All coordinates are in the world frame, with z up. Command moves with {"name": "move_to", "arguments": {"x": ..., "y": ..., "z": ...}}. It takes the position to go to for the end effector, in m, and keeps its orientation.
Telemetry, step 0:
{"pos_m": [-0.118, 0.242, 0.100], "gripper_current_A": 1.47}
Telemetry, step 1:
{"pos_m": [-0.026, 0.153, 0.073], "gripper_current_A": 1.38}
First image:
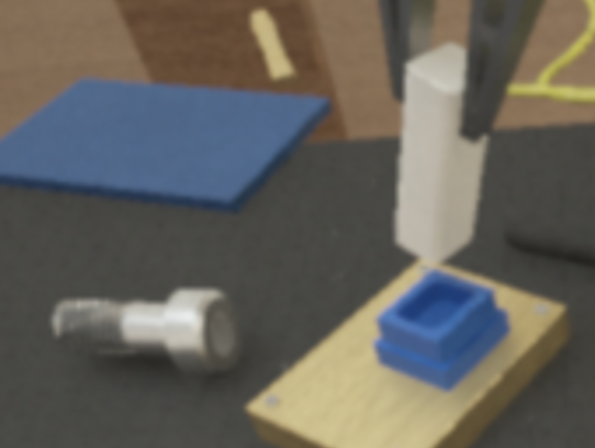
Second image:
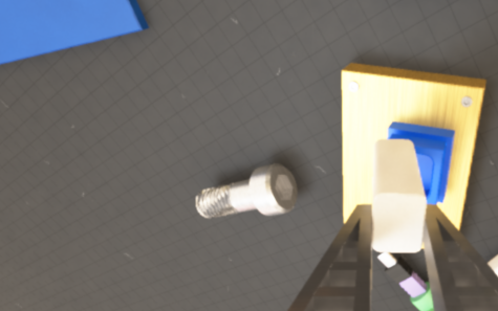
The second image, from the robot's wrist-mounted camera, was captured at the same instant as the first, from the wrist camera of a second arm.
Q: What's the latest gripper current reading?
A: 1.38 A
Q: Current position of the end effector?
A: [-0.026, 0.153, 0.073]
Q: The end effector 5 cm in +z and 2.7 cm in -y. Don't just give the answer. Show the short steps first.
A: Now at [-0.026, 0.153, 0.073]
Move by [0.000, -0.027, 0.050]
x: -0.026 + 0.000 = -0.026
y: 0.153 - 0.027 = 0.126
z: 0.073 + 0.050 = 0.123
=> {"name": "move_to", "arguments": {"x": -0.026, "y": 0.126, "z": 0.123}}
